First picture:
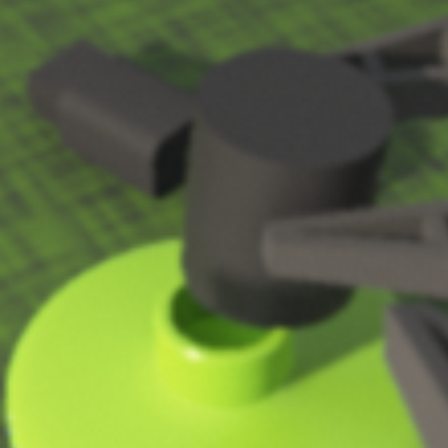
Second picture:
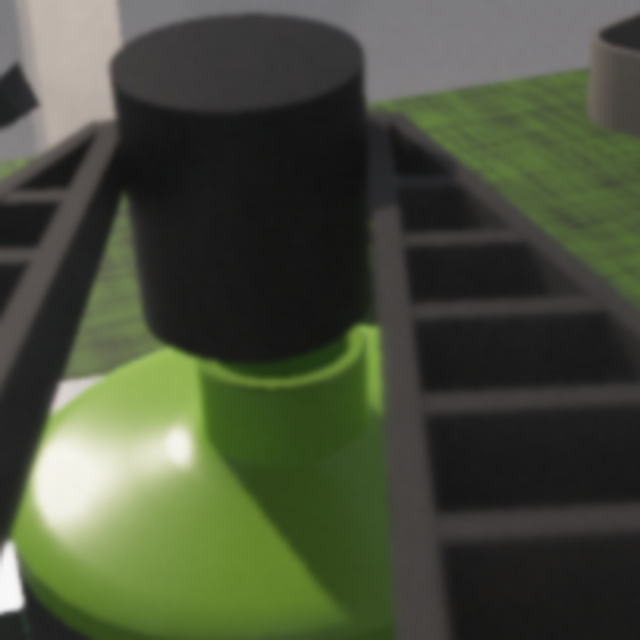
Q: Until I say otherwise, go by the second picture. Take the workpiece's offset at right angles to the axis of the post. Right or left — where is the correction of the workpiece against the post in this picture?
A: Right
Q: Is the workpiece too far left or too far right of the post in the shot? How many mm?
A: Left, 2 mm
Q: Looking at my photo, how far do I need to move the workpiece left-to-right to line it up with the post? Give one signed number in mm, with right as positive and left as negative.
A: +2 mm
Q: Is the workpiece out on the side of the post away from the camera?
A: No
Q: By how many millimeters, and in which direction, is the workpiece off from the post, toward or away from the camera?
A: 5 mm toward the camera
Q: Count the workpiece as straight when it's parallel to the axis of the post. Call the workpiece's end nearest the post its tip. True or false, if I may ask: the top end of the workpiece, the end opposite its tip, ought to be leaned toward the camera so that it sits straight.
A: False
